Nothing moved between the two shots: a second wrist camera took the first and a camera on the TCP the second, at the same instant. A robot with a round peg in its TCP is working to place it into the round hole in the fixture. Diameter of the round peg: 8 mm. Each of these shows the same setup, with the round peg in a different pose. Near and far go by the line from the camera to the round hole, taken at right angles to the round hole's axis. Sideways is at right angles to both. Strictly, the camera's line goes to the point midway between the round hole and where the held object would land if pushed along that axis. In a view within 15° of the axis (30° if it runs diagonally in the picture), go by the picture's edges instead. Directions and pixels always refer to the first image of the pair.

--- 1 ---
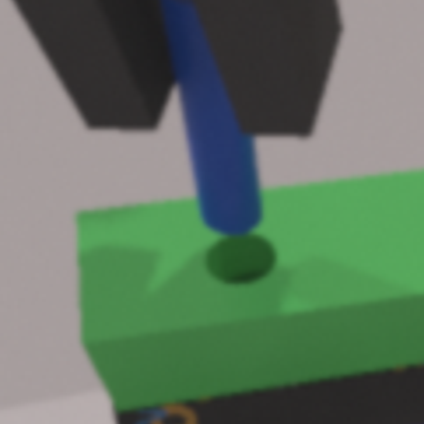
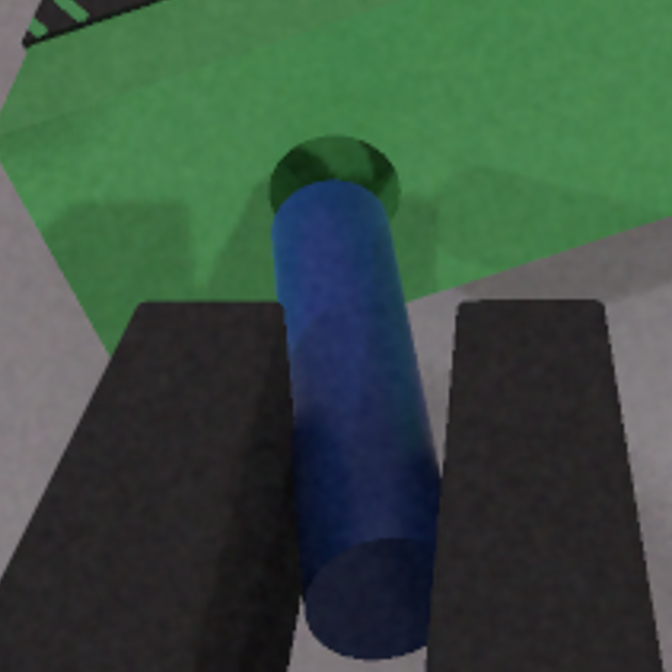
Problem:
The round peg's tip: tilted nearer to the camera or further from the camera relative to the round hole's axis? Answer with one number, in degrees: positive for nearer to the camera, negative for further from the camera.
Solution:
-2.9
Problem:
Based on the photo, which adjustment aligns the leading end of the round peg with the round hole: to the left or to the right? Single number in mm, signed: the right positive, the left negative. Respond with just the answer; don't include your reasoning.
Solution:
-0.6
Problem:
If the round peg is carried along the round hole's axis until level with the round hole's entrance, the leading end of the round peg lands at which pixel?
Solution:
(243, 251)

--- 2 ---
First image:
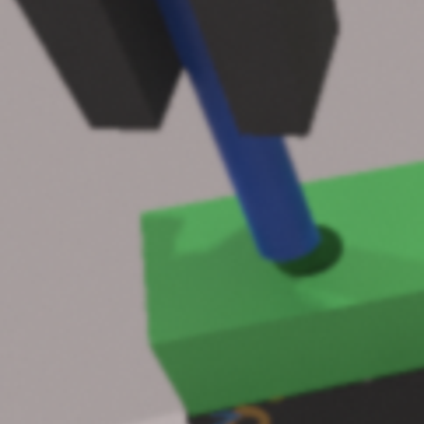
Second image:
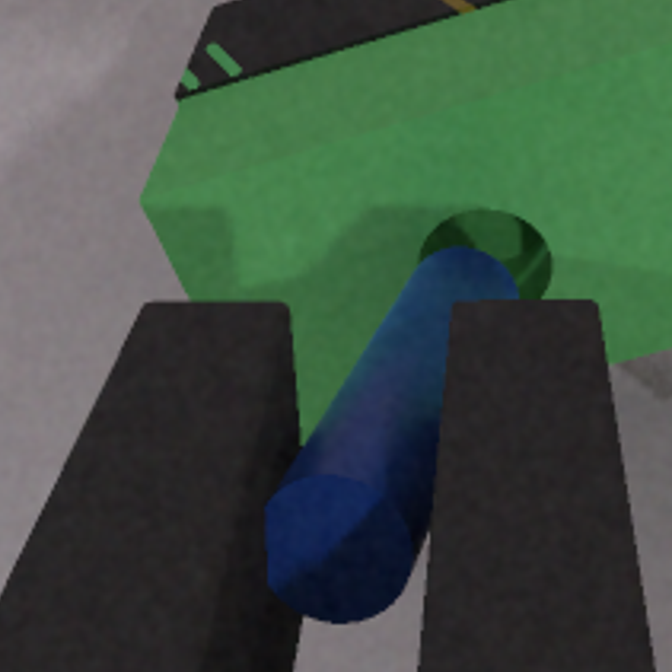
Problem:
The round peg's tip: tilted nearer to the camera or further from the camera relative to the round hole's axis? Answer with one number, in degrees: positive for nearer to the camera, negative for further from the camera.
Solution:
15.8
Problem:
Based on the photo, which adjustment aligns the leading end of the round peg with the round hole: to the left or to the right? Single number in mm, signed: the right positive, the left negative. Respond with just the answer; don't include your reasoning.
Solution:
1.9
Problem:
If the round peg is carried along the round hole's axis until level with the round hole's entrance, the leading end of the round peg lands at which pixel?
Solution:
(294, 256)

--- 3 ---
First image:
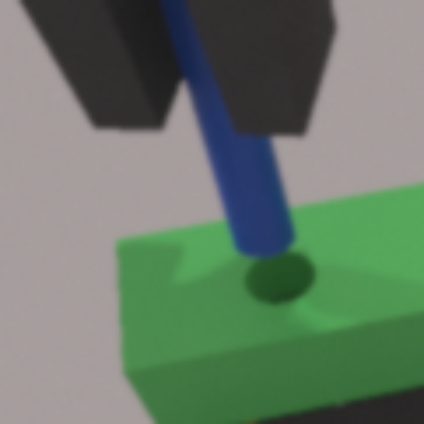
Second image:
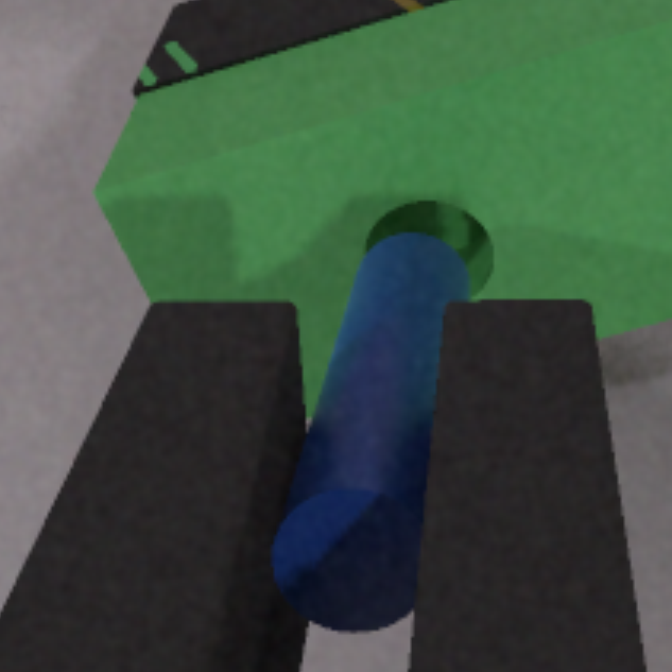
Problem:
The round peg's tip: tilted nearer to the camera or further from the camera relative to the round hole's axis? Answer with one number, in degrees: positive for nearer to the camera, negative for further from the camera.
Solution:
10.2
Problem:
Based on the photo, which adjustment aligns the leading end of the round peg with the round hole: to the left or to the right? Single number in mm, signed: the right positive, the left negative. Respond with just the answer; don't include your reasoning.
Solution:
0.1
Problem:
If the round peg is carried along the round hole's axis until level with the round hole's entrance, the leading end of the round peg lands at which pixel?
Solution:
(277, 269)

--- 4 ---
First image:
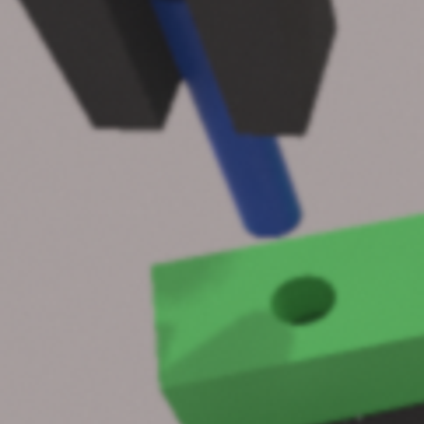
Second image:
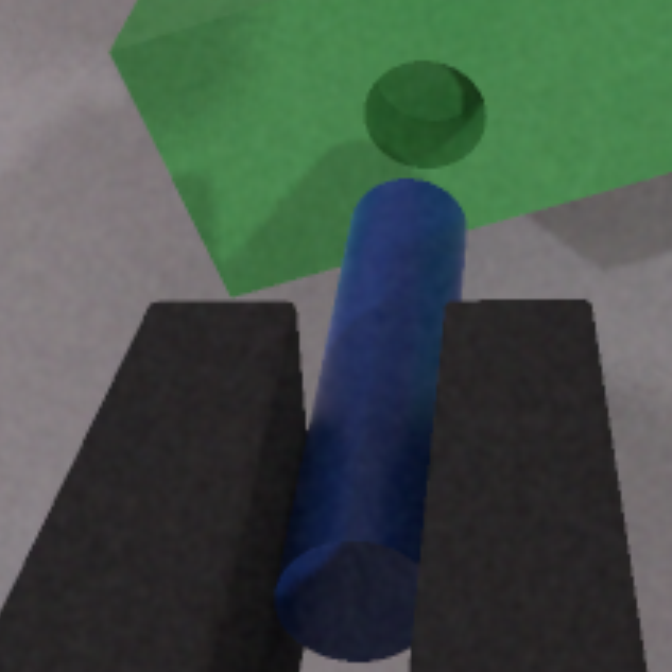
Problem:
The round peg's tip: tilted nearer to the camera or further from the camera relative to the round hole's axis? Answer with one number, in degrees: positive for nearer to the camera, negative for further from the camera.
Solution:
0.0
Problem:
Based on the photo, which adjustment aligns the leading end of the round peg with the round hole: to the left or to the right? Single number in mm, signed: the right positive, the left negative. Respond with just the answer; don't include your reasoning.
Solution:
0.0
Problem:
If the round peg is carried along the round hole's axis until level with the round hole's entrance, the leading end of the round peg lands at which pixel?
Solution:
(303, 300)
